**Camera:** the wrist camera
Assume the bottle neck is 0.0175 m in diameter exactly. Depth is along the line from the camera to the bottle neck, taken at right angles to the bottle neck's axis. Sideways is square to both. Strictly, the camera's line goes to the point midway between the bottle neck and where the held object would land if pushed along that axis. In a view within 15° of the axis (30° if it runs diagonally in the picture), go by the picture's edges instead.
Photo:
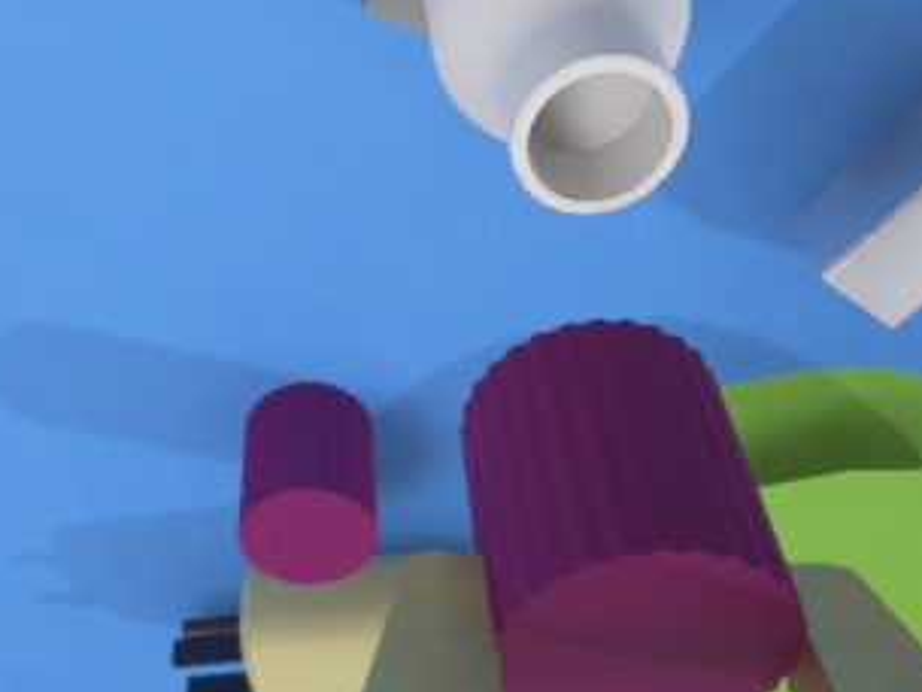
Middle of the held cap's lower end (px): (587, 420)
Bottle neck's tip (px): (599, 139)
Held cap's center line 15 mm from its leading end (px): (615, 534)
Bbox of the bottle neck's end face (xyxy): [511, 55, 689, 215]
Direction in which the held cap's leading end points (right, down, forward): [0.03, -0.68, 0.73]
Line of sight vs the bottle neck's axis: 30.6 degrees
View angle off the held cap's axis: 42.7 degrees
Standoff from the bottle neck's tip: 23 mm
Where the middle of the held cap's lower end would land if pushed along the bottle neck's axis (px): (553, 285)
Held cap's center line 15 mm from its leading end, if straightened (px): (615, 534)
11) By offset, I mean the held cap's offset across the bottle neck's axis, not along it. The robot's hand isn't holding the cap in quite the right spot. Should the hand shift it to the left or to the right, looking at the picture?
It should shift it to the right.
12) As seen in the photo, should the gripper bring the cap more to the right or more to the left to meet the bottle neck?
It should bring it more to the right.
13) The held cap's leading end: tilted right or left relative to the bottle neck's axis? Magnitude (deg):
0.0 degrees
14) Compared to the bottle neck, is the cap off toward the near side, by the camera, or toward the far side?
Toward the far side, 15 mm.
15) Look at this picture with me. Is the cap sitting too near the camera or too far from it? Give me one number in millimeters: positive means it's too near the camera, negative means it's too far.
-15 mm
